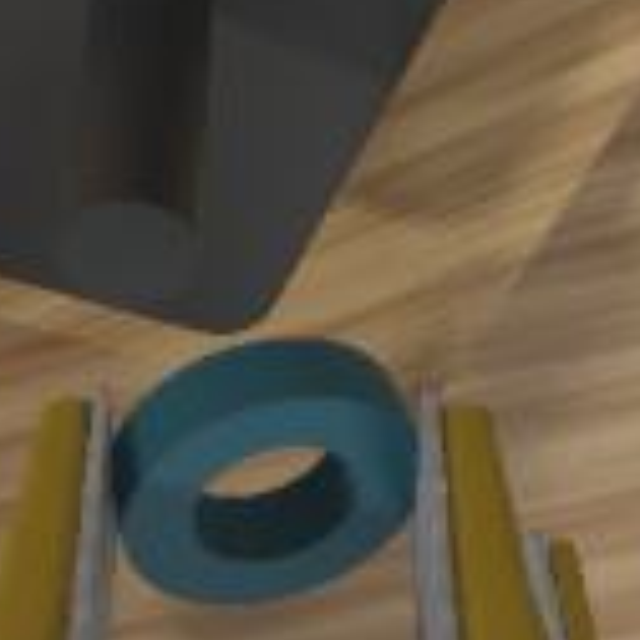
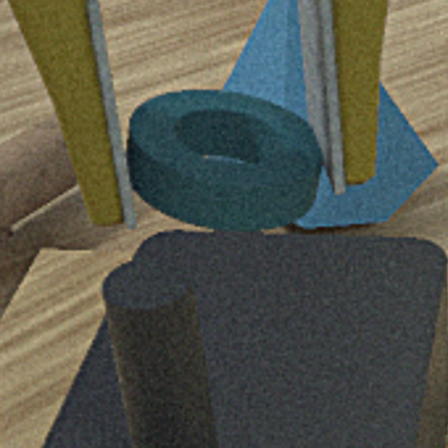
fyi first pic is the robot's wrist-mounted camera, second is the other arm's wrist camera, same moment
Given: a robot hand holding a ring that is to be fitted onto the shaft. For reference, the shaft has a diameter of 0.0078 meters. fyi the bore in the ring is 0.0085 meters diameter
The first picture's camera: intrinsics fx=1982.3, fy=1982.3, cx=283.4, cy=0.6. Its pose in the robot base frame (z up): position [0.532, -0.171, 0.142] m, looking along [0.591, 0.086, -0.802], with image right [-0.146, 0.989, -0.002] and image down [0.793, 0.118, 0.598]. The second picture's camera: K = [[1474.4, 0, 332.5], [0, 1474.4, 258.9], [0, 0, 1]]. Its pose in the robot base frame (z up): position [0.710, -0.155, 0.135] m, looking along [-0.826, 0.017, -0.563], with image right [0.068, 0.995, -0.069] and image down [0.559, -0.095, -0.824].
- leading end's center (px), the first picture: [255, 440]
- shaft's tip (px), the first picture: [128, 254]
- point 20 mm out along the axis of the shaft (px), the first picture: [100, 559]
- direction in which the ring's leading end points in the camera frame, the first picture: [-0.25, -0.60, 0.76]
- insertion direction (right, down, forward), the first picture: [0.00, -0.60, 0.80]
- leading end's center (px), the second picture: [220, 181]
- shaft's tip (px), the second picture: [147, 282]
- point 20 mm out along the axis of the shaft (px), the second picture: [110, 69]
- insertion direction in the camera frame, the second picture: [0.07, 0.82, 0.56]
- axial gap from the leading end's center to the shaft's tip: 10 mm
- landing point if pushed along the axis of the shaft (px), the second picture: [234, 287]
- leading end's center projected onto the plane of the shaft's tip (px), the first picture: [257, 294]
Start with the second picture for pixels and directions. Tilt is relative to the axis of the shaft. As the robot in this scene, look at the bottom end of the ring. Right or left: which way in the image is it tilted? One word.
left
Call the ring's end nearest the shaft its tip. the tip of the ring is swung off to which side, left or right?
left
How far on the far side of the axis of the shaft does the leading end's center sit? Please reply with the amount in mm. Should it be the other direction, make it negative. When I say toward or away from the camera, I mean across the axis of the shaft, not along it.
-3
